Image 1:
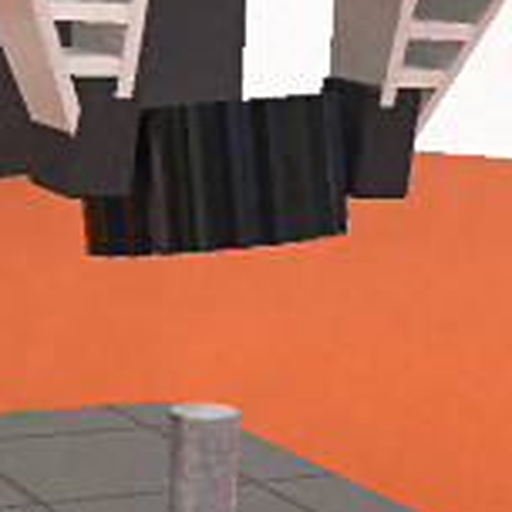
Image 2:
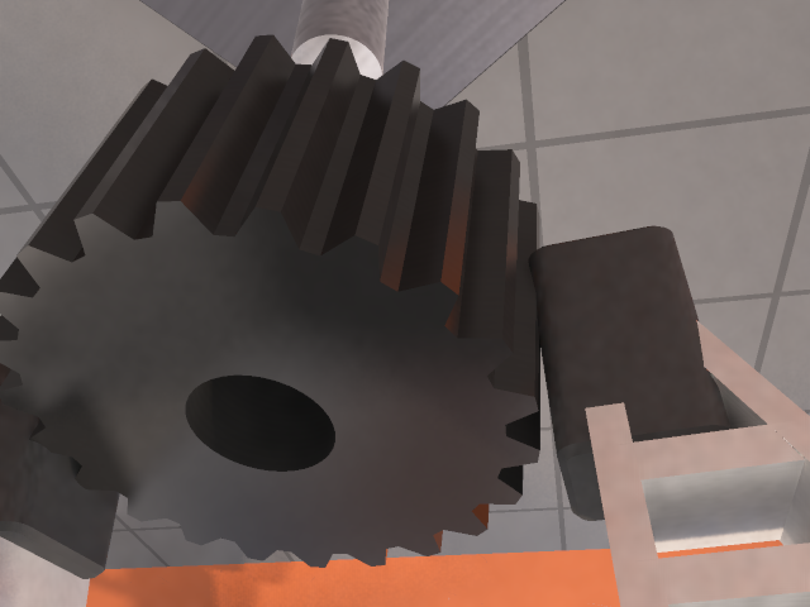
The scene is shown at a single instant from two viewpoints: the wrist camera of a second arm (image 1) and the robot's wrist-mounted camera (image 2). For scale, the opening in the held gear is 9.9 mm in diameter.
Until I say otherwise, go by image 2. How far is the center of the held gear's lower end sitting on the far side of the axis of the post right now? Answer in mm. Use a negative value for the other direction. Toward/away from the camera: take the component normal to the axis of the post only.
-0.3
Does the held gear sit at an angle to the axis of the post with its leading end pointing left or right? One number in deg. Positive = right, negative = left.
+7
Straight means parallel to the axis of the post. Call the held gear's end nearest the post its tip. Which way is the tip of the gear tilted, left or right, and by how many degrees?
Right, 7 degrees
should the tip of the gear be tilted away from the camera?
no
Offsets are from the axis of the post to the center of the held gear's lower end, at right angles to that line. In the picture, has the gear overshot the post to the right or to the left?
It has overshot to the right.
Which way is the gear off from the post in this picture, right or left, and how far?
Right, 0.7 mm
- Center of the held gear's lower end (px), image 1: (217, 242)
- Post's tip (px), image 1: (204, 410)
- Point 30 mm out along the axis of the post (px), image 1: (214, 195)
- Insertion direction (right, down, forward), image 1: [-0.02, 0.98, 0.17]
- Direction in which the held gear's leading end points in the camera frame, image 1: [0.10, 0.99, 0.08]
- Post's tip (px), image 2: (335, 76)
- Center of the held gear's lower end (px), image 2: (319, 243)
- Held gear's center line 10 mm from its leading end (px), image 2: (291, 329)
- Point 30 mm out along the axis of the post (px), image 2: (301, 305)
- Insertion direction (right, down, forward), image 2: [0.04, -0.76, 0.65]
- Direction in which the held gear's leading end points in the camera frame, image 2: [0.13, -0.68, 0.72]
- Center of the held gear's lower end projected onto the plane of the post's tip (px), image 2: (342, 75)
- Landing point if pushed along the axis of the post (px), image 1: (209, 410)
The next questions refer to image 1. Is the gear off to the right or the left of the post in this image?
The right
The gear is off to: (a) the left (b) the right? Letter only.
b
